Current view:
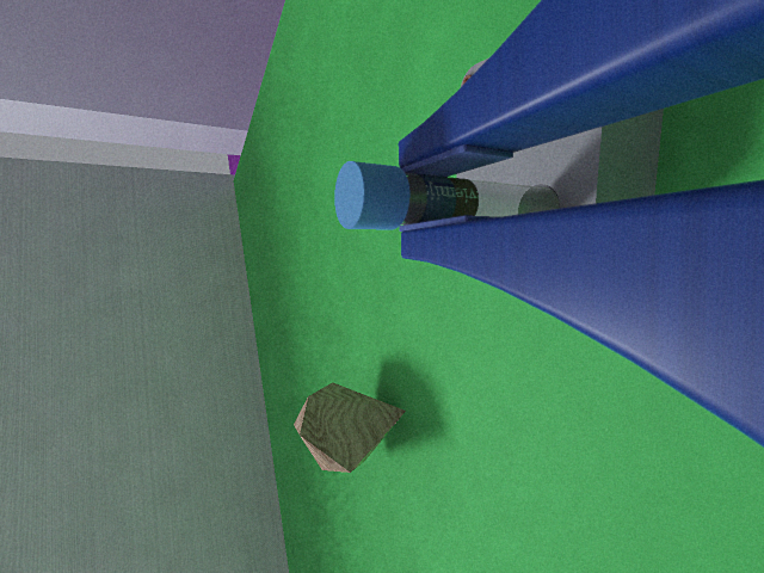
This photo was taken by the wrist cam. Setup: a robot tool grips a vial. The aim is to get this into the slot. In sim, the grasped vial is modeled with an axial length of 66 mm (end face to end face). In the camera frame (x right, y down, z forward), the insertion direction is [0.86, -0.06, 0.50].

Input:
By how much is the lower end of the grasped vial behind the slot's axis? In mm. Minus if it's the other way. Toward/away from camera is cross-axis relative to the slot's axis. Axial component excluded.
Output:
-5
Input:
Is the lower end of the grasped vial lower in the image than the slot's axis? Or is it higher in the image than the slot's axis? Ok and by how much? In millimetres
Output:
0 mm
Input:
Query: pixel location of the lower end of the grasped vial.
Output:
[543, 208]
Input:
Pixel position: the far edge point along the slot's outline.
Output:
[518, 208]
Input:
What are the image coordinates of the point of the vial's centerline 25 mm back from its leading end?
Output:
[483, 204]
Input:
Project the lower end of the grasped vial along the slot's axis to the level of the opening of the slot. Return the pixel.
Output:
[552, 209]
